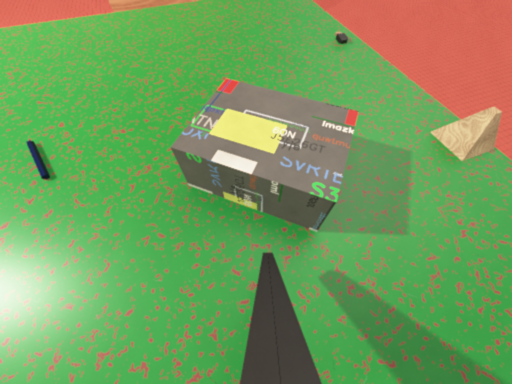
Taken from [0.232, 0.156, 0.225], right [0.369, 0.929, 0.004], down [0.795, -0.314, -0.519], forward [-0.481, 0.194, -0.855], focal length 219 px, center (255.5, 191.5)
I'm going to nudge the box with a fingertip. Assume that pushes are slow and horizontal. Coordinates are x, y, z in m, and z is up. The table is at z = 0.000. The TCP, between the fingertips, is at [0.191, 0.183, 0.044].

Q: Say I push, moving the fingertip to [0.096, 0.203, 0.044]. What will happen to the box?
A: It slides, and turns clockwise by about 10° (seen from above).

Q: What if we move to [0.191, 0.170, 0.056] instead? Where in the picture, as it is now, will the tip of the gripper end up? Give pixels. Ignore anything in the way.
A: [252, 259]

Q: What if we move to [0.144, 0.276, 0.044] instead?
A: [334, 178]
